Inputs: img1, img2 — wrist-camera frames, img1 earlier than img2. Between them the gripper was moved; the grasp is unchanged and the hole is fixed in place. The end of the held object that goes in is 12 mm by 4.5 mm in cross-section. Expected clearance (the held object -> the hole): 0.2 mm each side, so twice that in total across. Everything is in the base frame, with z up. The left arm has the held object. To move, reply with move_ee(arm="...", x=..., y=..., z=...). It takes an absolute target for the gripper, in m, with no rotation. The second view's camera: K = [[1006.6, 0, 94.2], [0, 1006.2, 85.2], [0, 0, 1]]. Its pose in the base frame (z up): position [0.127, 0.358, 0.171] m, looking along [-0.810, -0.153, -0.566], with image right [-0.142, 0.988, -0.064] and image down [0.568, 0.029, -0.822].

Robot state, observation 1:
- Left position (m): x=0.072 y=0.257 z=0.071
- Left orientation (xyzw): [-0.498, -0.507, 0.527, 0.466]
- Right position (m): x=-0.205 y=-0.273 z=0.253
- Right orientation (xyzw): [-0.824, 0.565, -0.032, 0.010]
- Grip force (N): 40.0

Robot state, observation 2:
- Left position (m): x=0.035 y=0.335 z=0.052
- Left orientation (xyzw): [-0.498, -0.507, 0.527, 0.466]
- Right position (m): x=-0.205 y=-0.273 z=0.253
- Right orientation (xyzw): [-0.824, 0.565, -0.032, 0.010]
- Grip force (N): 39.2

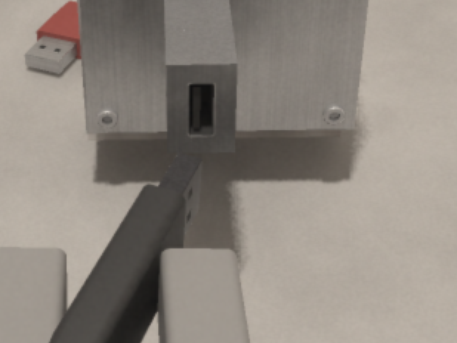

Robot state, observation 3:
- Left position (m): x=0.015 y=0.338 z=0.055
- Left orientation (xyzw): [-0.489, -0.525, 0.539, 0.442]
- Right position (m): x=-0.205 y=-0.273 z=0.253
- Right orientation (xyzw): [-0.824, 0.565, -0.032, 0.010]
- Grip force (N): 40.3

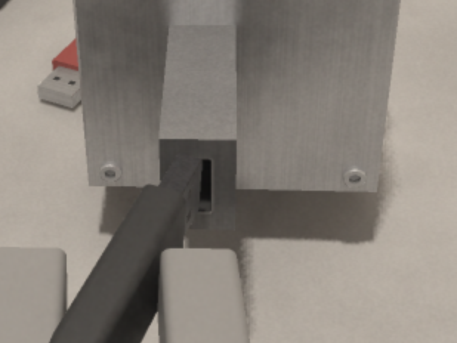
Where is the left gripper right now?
x=0.015 y=0.338 z=0.055

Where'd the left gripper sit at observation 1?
x=0.072 y=0.257 z=0.071
